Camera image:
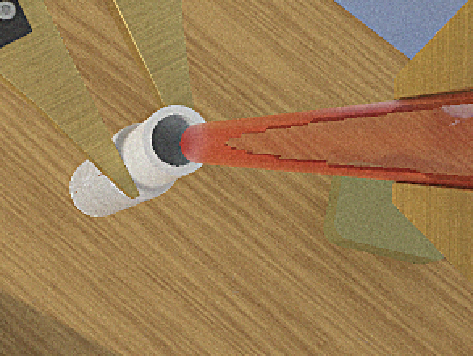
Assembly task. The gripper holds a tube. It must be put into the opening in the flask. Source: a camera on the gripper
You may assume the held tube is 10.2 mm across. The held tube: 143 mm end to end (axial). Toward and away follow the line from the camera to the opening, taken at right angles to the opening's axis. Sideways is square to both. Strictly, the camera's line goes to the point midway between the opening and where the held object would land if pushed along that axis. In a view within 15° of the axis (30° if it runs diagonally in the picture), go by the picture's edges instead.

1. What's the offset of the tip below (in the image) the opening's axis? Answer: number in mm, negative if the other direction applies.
3.7
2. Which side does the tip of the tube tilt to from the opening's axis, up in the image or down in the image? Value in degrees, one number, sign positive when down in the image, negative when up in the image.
-6
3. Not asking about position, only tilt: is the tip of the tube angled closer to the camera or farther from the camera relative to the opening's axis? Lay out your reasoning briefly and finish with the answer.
Tip at (200, 143)
50 mm back along its center line: (257, 142)
If it were straight, that would be at (269, 106)
The difference has a component of 27.4 px closer to the camera
At about 4.87 px/mm, that's 27.4 / 4.87 = 5.6 mm
Its rear end leans asin(5.6 / 50) = 6° that way, so its tip points farther from the camera
Answer: Farther
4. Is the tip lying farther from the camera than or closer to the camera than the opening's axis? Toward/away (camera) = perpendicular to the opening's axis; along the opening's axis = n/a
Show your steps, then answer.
Tip at (200, 143), opening at (177, 140)
Gap along the axis ≈ 10.0 mm
Pushed straight in, it lands at (189, 149)
Its miss has a component of 6.8 px farther from the camera
Scale that way ≈ 3.67 px/mm
Offset = 6.8 / 3.67 = 1.9 mm
Answer: Farther
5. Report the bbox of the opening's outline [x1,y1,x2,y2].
[151, 114, 202, 166]
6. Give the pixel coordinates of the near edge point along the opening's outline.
(154, 152)
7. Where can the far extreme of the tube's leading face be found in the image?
(217, 133)
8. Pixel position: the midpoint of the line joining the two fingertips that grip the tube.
(408, 140)
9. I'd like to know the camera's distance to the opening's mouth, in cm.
23.3 cm
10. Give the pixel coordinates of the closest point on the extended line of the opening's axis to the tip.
(186, 134)
